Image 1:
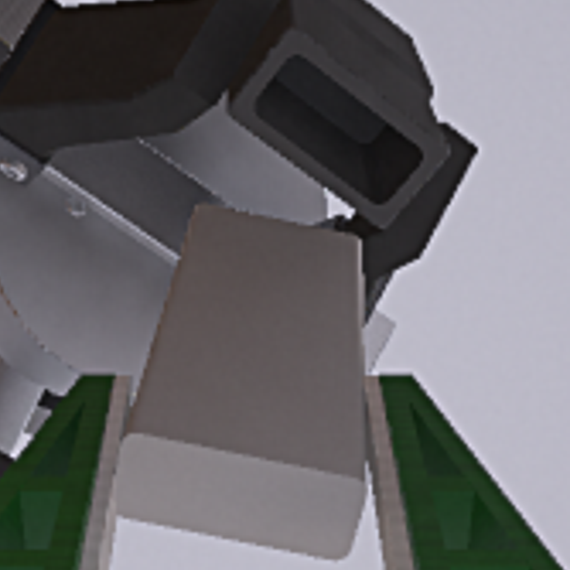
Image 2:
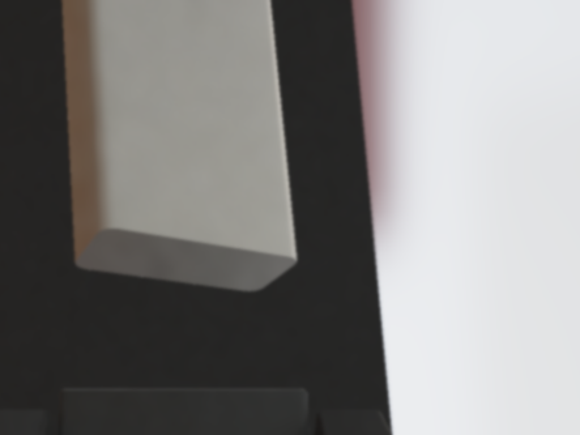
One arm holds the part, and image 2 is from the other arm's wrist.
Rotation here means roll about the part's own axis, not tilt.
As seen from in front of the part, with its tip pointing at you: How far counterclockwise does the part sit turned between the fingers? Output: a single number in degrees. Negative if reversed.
11
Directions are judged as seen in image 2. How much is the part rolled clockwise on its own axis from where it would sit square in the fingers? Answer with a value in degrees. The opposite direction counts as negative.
-11
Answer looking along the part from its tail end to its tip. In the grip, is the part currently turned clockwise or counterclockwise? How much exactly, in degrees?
11° clockwise
